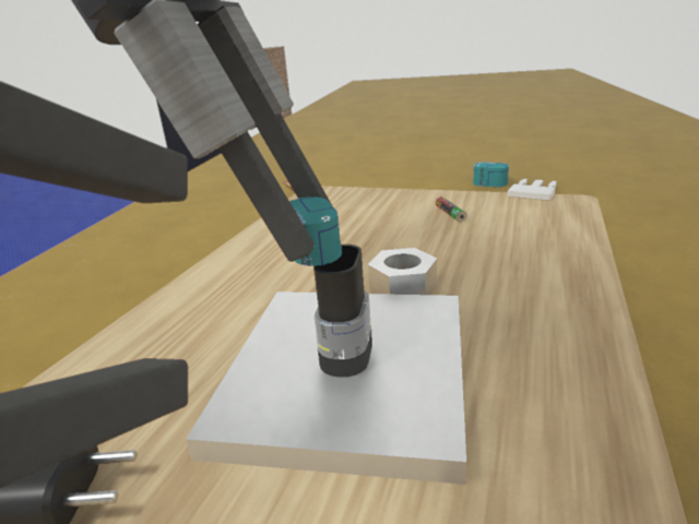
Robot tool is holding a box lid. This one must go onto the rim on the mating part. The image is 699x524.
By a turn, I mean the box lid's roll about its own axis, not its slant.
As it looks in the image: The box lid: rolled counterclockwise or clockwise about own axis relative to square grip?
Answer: Counterclockwise
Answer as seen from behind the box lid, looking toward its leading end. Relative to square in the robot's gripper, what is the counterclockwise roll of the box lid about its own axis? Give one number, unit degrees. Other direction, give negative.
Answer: 28
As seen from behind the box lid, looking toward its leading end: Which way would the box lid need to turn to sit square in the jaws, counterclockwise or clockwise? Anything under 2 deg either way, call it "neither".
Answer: Clockwise
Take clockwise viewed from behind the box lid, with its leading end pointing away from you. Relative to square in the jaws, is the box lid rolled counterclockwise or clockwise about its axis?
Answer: Counterclockwise
